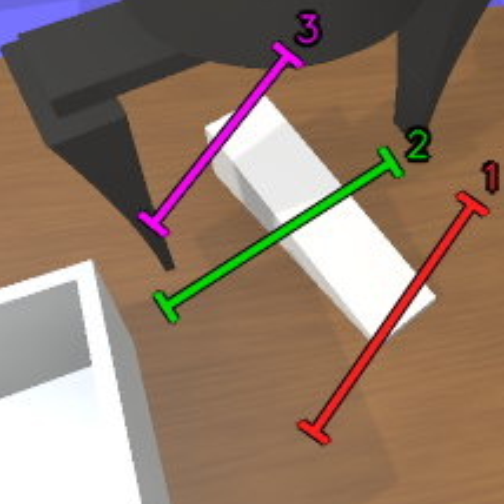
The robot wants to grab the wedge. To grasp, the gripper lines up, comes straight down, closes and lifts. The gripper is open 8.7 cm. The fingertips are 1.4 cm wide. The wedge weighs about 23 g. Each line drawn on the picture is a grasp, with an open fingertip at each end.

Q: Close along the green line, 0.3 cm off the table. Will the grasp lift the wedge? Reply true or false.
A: true
